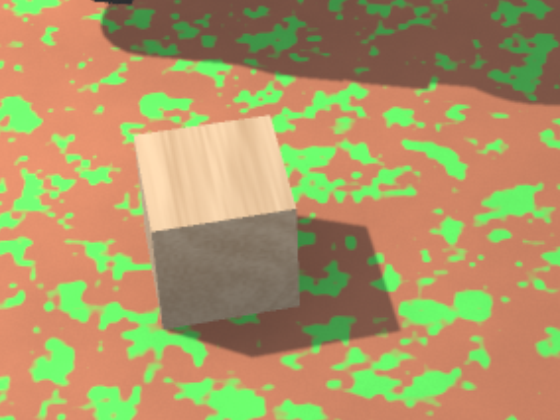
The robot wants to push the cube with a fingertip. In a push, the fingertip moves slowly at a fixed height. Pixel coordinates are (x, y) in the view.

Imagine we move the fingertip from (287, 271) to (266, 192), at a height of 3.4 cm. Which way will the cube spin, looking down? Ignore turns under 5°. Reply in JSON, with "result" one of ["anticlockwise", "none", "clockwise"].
{"result": "anticlockwise"}
